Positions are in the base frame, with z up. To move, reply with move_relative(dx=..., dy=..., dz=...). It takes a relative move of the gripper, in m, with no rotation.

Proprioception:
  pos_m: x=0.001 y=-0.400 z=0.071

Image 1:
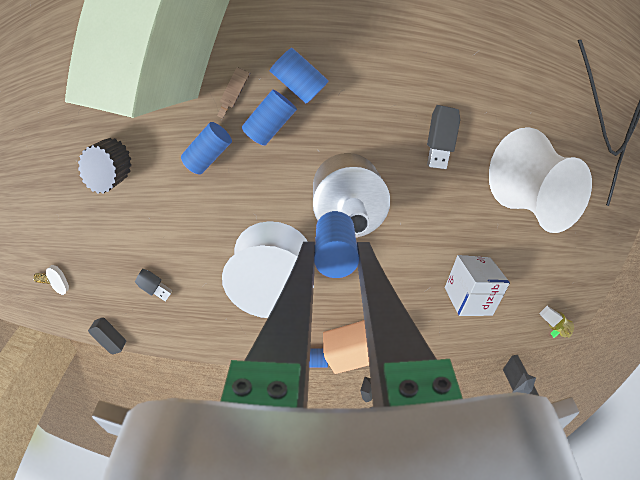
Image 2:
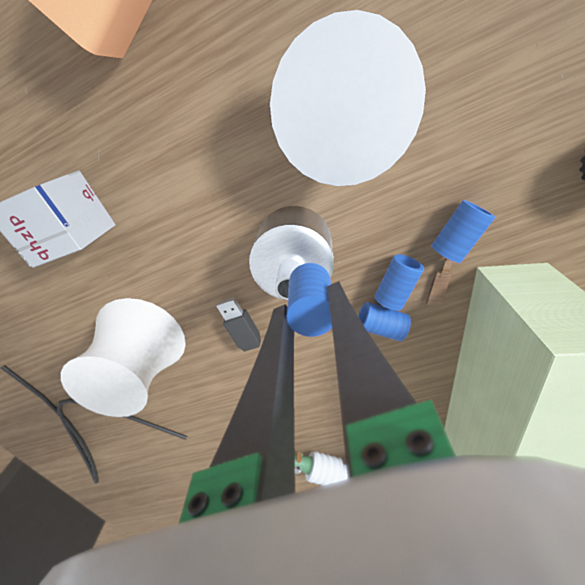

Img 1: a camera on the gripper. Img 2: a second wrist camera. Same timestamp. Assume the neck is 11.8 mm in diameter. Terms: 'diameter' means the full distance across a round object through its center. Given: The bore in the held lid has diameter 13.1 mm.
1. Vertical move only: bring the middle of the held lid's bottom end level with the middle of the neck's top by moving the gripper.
move_relative(dx=0.000, dy=0.000, dz=-0.002)
